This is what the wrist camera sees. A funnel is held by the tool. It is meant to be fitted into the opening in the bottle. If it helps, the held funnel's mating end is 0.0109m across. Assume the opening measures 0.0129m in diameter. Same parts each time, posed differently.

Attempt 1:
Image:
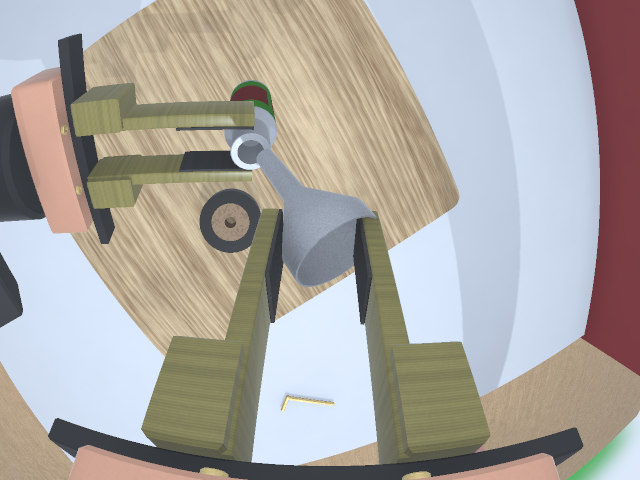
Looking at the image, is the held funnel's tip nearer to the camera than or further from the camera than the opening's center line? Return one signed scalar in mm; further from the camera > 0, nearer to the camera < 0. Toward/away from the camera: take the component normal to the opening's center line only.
2
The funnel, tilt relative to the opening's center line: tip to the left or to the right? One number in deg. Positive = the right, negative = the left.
-23.0
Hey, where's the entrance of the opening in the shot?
[250, 152]
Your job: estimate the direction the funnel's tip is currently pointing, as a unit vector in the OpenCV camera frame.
[-0.55, -0.71, 0.45]

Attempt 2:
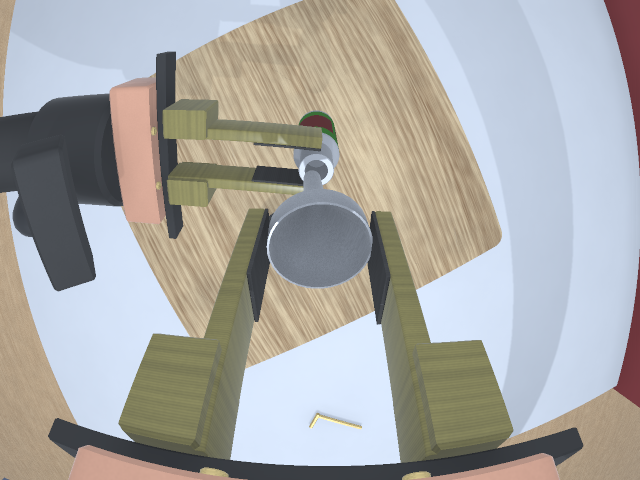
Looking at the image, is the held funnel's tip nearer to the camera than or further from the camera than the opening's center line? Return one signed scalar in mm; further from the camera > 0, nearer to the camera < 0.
-1
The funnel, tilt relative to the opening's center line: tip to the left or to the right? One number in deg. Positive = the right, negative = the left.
-3.3
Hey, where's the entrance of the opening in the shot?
[316, 170]
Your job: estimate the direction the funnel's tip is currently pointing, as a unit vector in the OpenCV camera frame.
[-0.09, -0.57, 0.82]

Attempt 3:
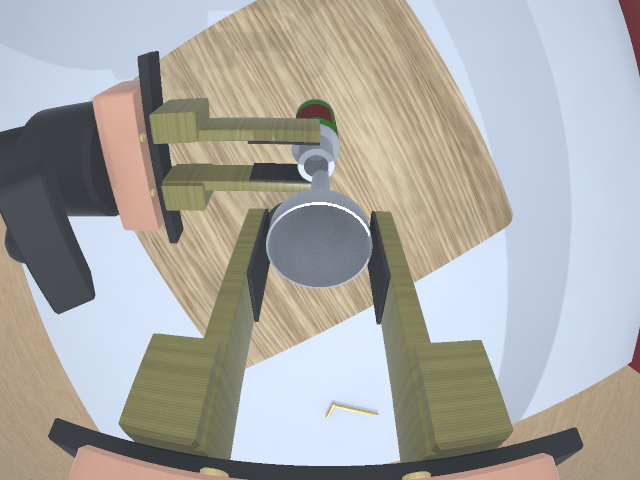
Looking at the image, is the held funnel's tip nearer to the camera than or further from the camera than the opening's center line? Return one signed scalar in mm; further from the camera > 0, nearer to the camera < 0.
5
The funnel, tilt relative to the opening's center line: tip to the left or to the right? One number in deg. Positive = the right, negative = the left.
1.8
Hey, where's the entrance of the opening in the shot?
[316, 166]
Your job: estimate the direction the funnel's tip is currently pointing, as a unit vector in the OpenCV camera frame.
[-0.01, -0.57, 0.82]

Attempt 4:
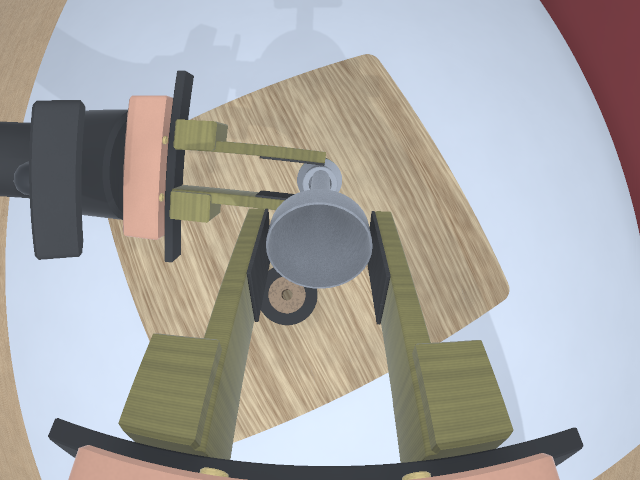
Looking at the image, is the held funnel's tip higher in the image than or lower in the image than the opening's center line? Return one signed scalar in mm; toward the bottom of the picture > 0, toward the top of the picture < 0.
-5
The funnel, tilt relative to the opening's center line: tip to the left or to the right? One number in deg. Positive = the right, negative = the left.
1.6
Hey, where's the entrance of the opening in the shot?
[320, 184]
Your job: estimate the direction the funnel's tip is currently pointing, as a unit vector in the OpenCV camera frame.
[-0.01, -0.57, 0.82]

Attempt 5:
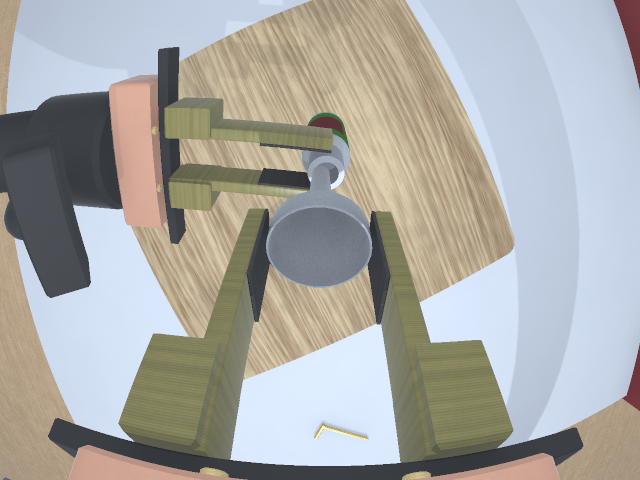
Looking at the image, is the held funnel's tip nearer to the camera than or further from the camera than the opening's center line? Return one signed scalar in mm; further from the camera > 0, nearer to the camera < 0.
0
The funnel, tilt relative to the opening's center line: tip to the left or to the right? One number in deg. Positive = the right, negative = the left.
0.1
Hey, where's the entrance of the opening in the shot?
[326, 173]
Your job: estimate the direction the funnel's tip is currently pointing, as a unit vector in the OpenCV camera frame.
[0.00, -0.61, 0.79]

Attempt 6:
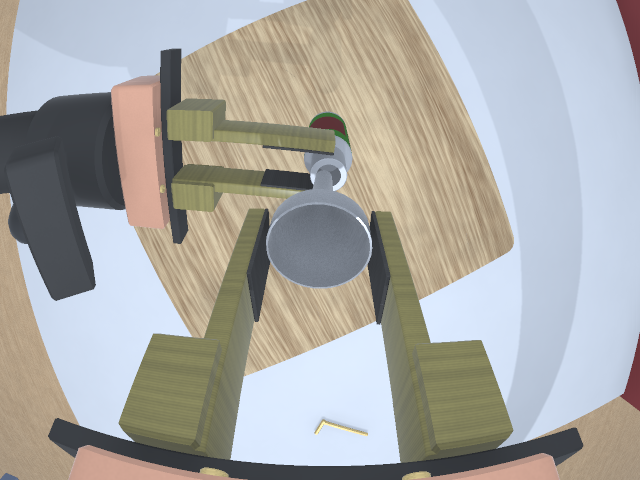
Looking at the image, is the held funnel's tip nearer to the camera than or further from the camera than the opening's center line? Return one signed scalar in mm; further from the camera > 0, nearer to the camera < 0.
1
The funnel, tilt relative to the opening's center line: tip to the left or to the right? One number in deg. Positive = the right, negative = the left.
1.5
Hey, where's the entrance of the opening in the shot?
[328, 175]
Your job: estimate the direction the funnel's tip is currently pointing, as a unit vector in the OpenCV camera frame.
[0.02, -0.57, 0.82]

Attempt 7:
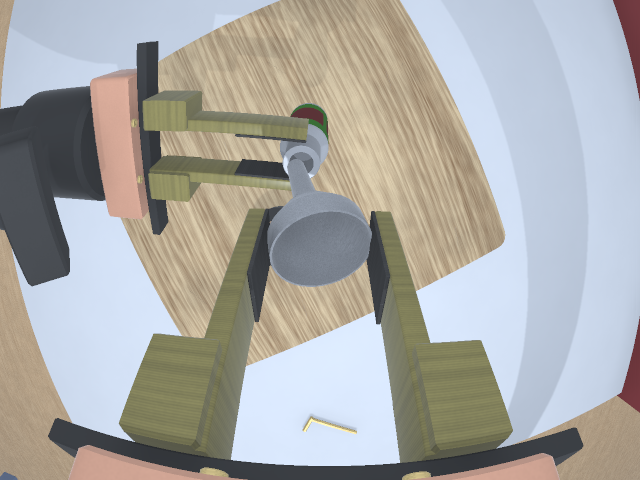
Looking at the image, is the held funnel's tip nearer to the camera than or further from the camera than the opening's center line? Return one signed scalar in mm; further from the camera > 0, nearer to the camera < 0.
1
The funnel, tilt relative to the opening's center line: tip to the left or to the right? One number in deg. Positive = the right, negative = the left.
-14.2
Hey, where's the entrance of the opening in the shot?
[301, 163]
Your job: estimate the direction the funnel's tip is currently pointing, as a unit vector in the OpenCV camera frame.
[-0.23, -0.66, 0.71]

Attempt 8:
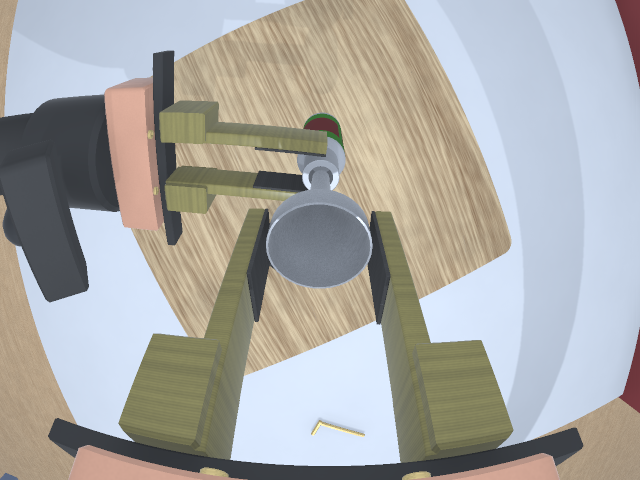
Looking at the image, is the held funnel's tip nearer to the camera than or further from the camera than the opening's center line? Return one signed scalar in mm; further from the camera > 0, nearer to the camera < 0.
0
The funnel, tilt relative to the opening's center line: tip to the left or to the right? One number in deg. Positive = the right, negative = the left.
0.0
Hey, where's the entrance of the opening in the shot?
[320, 177]
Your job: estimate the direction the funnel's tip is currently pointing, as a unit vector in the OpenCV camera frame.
[-0.01, -0.57, 0.82]
